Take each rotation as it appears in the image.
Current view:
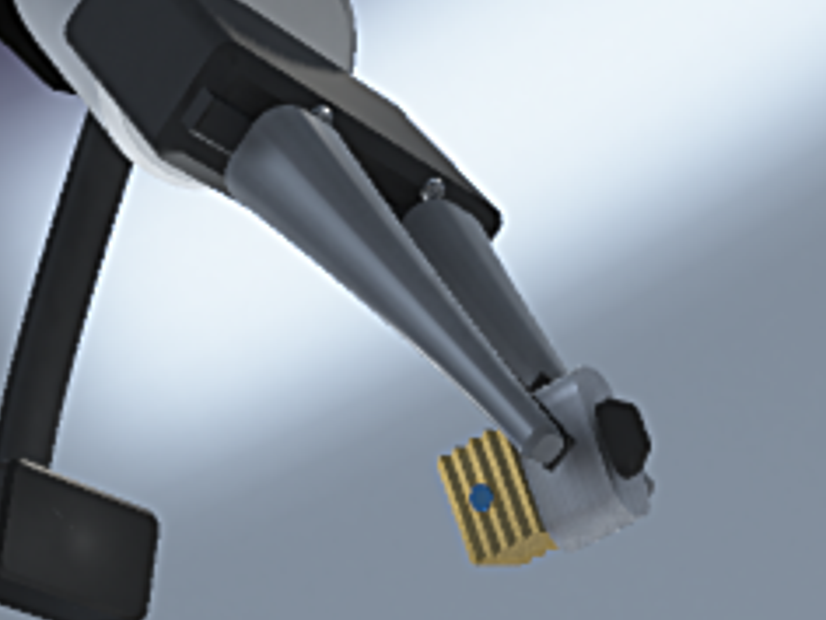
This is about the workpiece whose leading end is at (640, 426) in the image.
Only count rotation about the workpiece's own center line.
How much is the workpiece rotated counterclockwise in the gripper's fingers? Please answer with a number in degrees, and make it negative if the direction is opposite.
19
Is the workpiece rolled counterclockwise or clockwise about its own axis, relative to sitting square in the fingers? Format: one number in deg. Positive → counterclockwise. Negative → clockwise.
19
